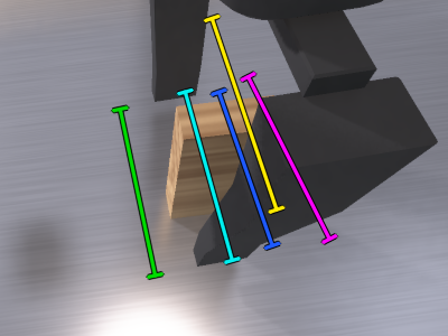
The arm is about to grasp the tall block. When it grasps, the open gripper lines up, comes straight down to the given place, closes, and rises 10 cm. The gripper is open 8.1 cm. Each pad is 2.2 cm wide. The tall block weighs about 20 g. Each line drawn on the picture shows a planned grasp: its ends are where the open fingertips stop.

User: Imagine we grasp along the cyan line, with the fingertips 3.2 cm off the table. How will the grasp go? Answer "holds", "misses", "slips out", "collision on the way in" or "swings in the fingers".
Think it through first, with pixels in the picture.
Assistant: Open fingertips: (185, 91) and (232, 260)
Way in: clear.
The fingers overlap it by 3.5 cm from their tips.
Width at the pads: 1.3 cm
Once gripped, the pads press on it head-on.
Weight: about 20 g
Center of mass: (215, 165), 0.3 cm horizontally from the middle of where it's gripped
The pads can hold that.
Answer: holds
